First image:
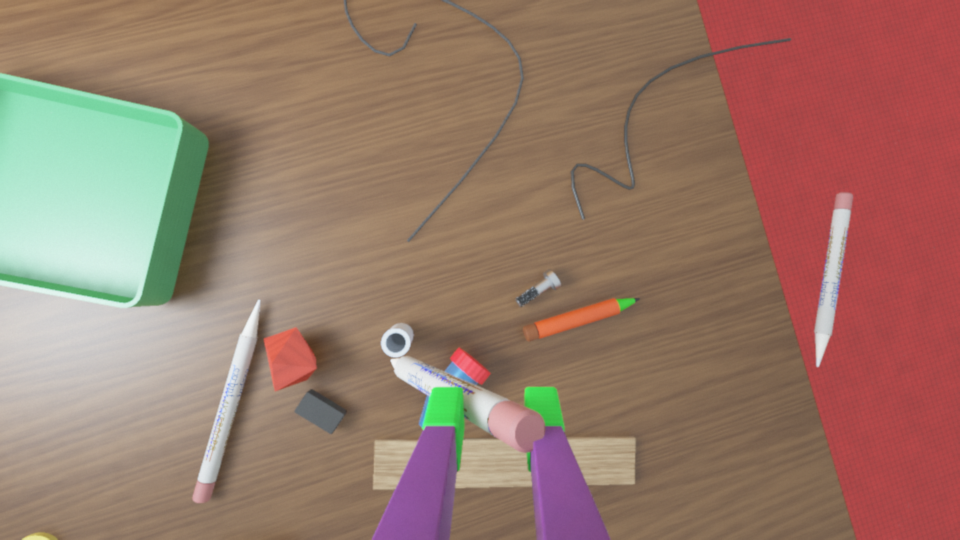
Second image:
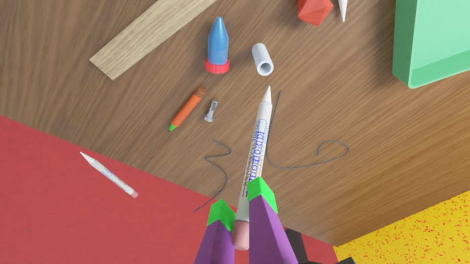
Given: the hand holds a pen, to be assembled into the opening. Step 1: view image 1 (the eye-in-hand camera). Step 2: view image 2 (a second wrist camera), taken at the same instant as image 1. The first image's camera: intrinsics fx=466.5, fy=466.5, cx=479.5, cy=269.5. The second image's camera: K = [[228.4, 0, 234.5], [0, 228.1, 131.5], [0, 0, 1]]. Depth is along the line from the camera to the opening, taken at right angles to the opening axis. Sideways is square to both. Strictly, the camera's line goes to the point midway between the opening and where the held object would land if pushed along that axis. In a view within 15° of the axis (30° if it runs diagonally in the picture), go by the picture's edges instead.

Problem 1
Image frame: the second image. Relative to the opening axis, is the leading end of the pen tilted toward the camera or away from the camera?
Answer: toward
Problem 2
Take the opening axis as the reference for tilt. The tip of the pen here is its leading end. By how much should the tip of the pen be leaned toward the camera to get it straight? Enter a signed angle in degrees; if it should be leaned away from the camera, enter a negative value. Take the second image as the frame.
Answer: -4°
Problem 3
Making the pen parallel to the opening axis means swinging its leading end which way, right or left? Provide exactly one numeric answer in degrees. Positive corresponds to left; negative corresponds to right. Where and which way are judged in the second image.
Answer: 19
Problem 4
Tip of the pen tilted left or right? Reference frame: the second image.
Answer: Right
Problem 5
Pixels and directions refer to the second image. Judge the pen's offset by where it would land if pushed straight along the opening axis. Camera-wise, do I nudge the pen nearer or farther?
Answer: farther
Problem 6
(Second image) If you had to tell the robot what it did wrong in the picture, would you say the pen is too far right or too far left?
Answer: I'd say it's too far left.
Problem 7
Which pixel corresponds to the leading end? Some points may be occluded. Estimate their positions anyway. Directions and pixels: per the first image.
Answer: (392, 360)
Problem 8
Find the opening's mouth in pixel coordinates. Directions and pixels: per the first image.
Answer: (395, 342)
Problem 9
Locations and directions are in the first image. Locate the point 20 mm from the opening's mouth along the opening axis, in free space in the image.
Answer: (392, 346)
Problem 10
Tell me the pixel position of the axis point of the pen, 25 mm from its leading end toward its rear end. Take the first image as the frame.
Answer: (405, 367)
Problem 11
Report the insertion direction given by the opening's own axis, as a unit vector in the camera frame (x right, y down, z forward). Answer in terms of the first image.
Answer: [-0.10, 0.04, 0.99]
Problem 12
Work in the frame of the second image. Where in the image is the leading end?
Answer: (269, 86)
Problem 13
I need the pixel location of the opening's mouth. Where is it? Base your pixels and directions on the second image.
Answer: (265, 68)
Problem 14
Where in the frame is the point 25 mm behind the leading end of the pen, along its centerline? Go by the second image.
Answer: (265, 106)
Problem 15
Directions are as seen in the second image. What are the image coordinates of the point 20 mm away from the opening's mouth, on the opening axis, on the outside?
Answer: (268, 77)
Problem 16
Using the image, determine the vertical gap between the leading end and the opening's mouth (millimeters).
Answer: 42.0 mm
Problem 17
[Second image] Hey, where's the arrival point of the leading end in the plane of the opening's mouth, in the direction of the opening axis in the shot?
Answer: (262, 65)
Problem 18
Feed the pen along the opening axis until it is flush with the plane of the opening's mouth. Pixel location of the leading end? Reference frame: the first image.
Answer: (398, 349)
